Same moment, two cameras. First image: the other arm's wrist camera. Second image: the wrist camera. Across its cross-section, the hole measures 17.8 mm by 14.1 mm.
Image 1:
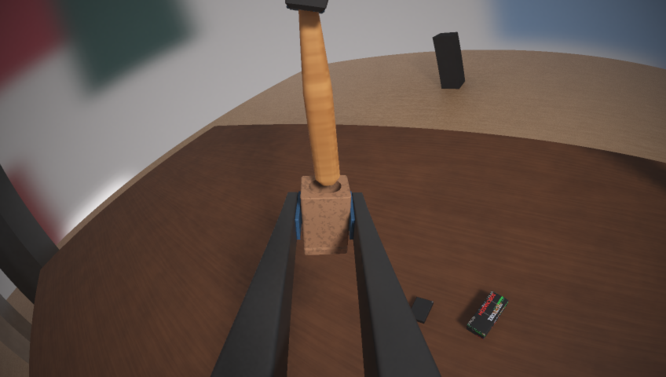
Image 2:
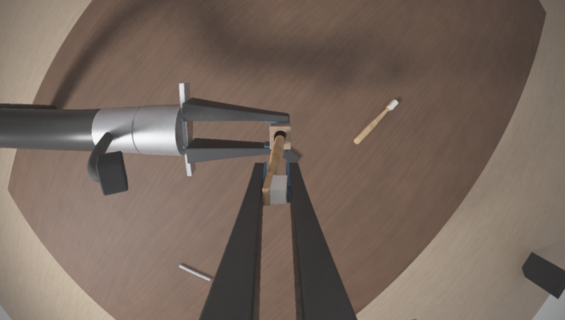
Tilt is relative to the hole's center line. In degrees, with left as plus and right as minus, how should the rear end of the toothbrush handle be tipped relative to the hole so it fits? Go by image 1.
-6°

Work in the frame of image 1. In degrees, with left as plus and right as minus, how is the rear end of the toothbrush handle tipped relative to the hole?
+6°

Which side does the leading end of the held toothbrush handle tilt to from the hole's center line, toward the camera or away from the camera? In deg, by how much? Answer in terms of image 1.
Away, 5°

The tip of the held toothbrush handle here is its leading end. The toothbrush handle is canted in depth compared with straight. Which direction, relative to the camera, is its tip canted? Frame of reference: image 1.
Away from the camera

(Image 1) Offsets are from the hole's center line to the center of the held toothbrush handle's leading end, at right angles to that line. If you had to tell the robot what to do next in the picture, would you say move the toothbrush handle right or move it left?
I'd say move it left.
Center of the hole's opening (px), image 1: (325, 185)
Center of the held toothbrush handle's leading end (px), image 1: (328, 182)
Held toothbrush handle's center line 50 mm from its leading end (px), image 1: (317, 94)
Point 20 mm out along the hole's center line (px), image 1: (325, 153)
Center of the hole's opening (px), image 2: (280, 138)
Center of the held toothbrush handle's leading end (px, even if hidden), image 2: (280, 140)
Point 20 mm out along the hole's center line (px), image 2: (280, 145)
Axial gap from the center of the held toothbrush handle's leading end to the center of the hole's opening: 2.4 mm
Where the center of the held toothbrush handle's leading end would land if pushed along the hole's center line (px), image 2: (280, 139)
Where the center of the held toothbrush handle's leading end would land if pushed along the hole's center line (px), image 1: (328, 186)
